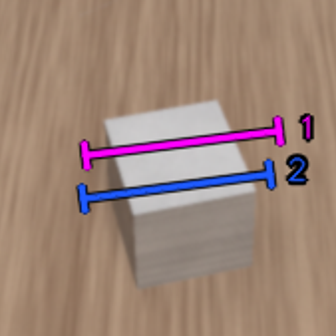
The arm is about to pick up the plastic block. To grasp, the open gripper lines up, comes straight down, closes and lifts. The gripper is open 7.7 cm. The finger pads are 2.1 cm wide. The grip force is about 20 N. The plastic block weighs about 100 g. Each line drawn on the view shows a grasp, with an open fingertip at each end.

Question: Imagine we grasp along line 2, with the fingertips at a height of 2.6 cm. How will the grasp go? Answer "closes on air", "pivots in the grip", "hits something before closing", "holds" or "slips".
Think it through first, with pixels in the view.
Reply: Open fingertips: (83, 198) and (270, 174)
Way in: clear.
The fingers overlap it by 1.8 cm from their tips.
Width at the pads: 4.9 cm
Once gripped, the pads press on it about 5° from head-on.
Weight: about 100 g
Center of mass: (177, 193), 0.1 cm horizontally from the middle of where it's gripped
The pads can hold that.
Answer: holds
